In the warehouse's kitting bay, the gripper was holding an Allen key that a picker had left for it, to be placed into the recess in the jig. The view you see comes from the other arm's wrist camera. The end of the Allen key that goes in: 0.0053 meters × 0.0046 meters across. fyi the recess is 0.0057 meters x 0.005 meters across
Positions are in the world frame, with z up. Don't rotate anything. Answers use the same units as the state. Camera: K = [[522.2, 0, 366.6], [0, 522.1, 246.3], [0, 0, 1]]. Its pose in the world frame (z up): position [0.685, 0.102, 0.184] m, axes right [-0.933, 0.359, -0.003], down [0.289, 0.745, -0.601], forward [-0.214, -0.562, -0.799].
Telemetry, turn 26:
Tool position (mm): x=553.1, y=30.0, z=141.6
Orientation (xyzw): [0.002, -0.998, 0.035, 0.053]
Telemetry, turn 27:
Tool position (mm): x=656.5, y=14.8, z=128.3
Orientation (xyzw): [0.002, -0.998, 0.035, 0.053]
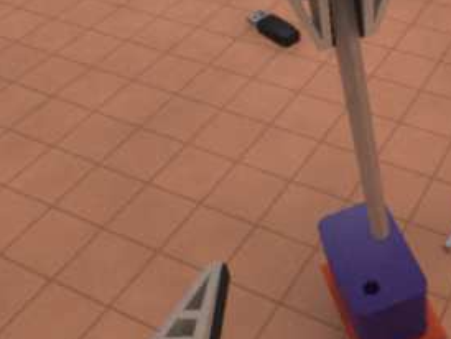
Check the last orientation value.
[0.002, -0.998, 0.035, 0.053]
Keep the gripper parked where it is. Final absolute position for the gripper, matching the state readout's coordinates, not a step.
x=656.5, y=14.8, z=128.3
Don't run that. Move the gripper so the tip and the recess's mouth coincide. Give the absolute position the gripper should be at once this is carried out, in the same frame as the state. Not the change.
x=658.7, y=13.5, z=98.3
